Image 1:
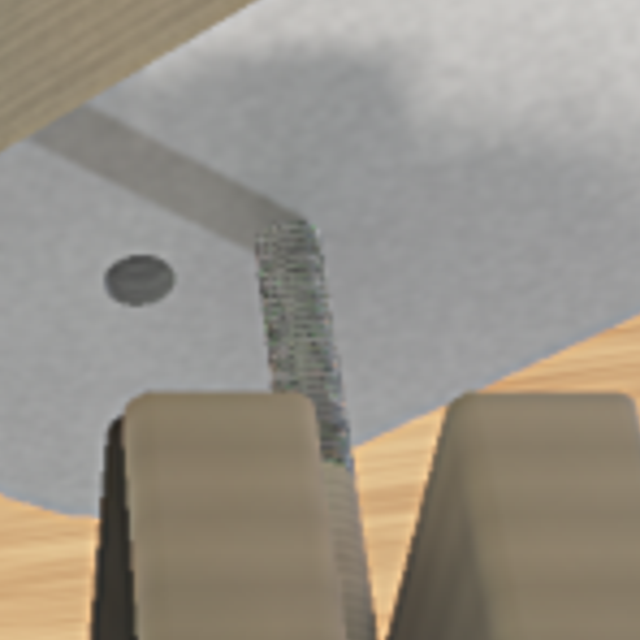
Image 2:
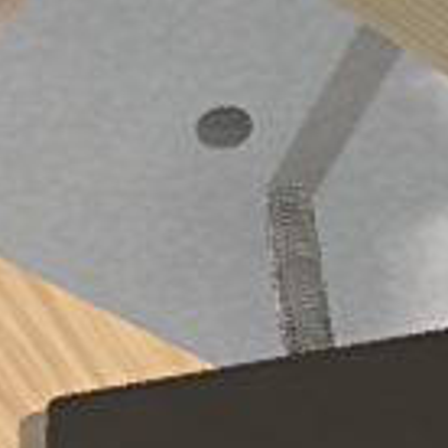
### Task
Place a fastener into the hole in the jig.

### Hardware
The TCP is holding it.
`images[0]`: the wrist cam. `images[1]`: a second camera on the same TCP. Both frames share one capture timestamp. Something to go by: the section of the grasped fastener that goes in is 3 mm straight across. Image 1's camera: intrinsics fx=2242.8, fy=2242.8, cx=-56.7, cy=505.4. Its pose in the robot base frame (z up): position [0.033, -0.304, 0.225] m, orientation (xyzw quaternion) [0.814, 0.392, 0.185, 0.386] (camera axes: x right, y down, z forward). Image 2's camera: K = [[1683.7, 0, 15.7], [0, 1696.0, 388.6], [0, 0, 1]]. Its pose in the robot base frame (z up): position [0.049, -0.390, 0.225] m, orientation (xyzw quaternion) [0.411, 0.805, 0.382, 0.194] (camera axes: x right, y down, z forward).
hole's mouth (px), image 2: [224, 127]
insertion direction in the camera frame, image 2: [0.00, -0.77, 0.63]
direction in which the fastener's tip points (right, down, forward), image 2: [0.00, -0.77, 0.64]
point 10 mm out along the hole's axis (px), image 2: [239, 257]
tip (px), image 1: [287, 242]
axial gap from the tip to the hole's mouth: 0.2 mm
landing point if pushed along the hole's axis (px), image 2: [286, 197]

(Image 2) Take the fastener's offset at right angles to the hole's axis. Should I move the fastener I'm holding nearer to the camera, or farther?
I should move it nearer.

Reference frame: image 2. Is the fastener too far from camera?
Yes

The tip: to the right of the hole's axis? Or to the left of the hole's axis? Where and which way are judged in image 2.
right
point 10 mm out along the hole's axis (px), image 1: [151, 449]
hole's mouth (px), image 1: [139, 280]
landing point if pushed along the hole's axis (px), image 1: [287, 239]

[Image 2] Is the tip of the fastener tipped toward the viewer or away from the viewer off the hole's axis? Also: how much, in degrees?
0°

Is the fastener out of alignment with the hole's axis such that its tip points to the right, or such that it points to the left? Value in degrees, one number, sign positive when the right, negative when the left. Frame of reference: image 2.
0
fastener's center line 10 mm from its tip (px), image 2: [305, 327]
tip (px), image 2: [286, 199]

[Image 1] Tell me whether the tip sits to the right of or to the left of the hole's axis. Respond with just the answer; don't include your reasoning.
right

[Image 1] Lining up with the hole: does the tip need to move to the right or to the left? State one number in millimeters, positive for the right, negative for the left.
-6.7
